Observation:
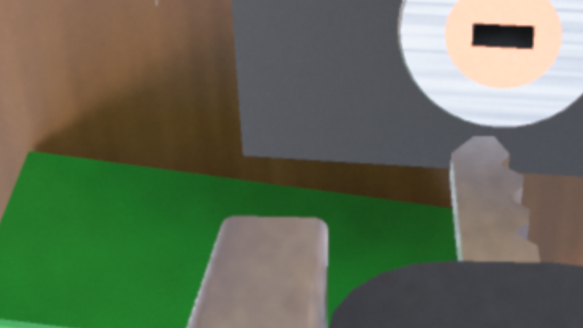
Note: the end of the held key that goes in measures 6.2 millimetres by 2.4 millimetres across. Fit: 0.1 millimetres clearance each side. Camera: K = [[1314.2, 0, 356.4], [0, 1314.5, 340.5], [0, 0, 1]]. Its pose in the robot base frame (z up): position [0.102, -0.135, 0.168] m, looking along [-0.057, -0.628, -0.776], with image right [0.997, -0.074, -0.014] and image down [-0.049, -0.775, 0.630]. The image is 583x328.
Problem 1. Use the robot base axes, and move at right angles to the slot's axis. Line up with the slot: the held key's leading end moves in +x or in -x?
+x

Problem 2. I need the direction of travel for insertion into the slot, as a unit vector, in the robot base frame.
[0.12, -0.01, -0.99]

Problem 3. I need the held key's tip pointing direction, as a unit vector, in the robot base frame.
[-0.01, 0.01, -1.00]

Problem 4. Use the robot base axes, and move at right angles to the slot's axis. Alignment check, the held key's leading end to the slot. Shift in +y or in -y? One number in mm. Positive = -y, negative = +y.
-0.2

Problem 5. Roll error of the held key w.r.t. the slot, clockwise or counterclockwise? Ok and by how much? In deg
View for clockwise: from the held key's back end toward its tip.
clockwise, 2 degrees

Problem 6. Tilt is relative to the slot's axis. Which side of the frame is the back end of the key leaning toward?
Right

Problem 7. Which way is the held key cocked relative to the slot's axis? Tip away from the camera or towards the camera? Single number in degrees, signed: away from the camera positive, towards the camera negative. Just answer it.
0

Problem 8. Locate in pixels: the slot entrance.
(503, 36)

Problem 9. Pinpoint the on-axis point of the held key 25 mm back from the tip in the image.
(506, 318)

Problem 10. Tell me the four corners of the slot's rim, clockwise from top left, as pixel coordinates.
(472, 22), (535, 25), (533, 49), (471, 46)

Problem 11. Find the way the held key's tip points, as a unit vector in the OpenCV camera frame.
[0.00, -0.64, 0.77]

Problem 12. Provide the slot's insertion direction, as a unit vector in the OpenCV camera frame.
[0.13, -0.63, 0.77]

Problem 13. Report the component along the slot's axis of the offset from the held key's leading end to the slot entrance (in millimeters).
22.5 mm

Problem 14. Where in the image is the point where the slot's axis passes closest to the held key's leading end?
(490, 146)

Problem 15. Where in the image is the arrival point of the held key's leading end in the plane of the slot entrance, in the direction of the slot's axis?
(496, 37)
